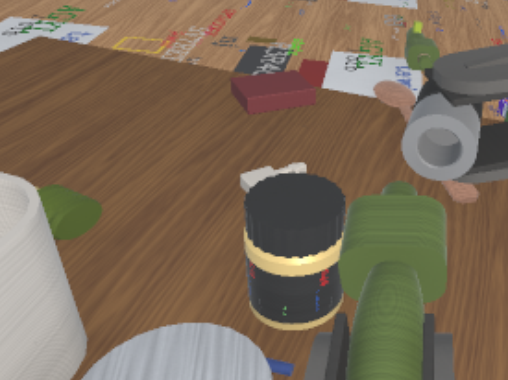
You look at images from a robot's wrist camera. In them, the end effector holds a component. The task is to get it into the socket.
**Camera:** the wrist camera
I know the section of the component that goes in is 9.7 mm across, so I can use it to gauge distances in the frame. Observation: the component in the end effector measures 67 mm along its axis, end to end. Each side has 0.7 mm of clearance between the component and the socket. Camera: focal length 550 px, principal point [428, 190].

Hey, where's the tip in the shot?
[399, 194]

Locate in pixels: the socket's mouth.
[439, 148]

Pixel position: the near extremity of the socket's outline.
[444, 130]

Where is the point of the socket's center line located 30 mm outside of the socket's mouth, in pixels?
[421, 220]

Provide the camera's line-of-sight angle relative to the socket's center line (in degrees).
31

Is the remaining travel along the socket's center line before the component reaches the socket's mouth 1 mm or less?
yes

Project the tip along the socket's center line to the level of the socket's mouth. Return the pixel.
[400, 192]

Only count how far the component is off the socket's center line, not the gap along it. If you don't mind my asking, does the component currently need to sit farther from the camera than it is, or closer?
closer

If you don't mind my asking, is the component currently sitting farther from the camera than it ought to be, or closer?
farther

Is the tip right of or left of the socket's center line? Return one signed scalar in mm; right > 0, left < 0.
-7

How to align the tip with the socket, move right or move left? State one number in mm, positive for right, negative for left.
+7

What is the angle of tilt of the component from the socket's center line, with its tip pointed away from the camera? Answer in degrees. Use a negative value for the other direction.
-5

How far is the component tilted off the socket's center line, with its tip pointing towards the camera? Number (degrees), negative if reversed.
+5
